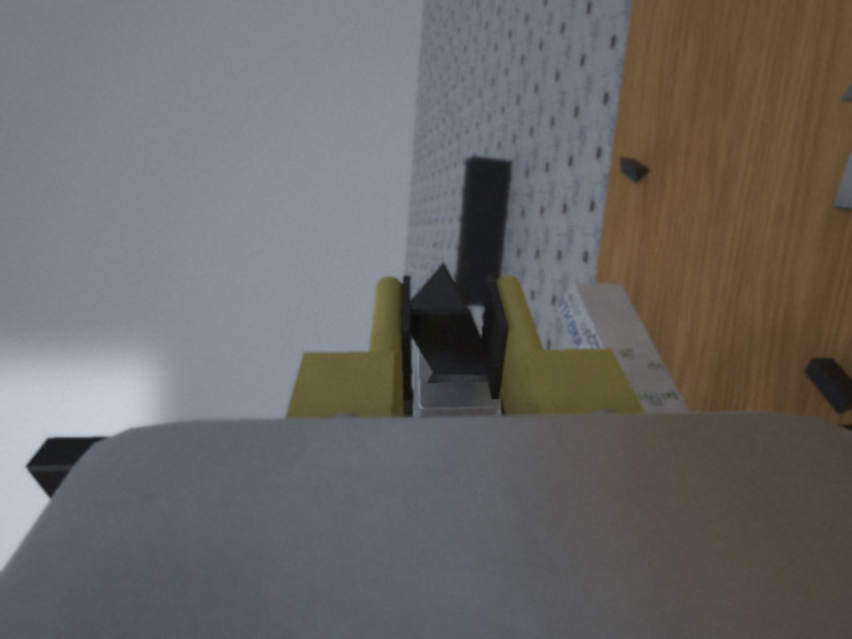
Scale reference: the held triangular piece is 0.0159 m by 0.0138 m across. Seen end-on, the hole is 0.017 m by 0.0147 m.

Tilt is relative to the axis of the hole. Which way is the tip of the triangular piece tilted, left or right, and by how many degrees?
Right, 18 degrees

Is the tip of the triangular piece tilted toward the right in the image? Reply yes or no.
yes

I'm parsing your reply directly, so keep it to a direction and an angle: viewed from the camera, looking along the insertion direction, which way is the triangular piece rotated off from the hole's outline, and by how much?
clockwise 11°

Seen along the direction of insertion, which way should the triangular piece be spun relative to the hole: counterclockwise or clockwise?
It should be spun counterclockwise.

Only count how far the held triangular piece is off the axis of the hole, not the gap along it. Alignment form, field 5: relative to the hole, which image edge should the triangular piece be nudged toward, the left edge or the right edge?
Left edge

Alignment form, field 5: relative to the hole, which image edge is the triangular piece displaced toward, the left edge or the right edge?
Right edge

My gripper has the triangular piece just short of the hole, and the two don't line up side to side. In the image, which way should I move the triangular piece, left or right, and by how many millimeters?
Left, 2.1 mm
